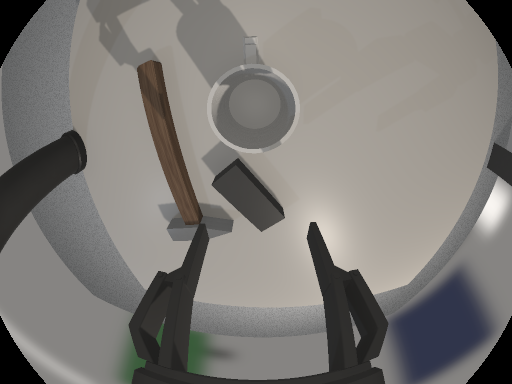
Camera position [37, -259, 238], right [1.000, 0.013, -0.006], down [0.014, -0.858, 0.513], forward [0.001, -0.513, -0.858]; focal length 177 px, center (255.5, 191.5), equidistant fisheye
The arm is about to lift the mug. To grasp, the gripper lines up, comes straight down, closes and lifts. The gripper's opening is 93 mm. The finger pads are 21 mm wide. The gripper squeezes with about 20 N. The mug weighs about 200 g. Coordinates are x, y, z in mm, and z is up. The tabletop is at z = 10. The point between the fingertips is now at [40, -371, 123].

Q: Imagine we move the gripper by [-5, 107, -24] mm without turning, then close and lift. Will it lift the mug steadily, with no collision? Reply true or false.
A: true
